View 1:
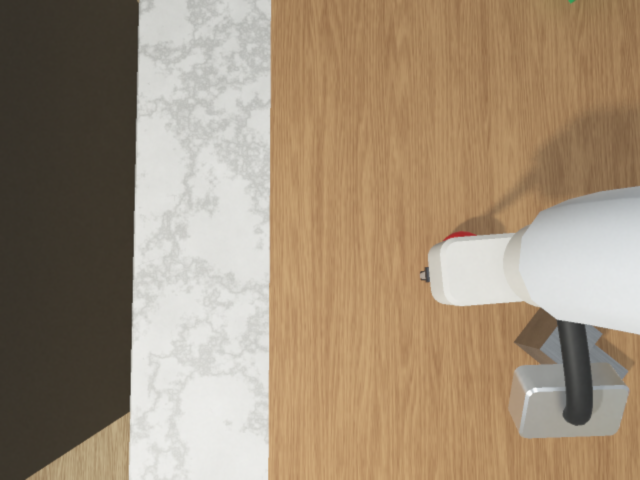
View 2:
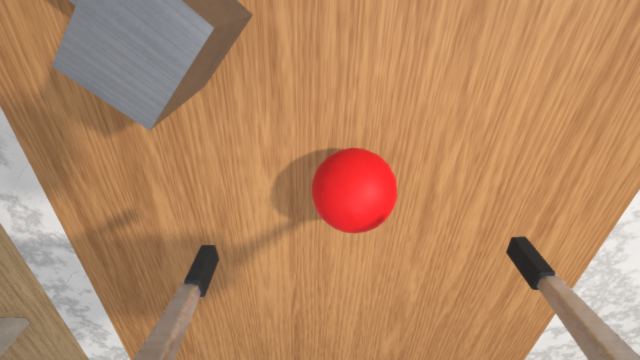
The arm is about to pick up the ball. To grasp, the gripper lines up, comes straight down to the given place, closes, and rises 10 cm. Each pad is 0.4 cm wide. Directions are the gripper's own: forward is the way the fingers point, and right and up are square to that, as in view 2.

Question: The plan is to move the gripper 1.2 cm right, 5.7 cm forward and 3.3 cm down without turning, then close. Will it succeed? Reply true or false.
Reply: false

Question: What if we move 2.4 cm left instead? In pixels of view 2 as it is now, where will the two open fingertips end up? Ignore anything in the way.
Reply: (149, 254) and (436, 247)

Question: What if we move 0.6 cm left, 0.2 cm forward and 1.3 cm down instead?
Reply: (210, 274) and (478, 268)

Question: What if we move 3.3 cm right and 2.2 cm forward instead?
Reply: (314, 211) and (565, 203)
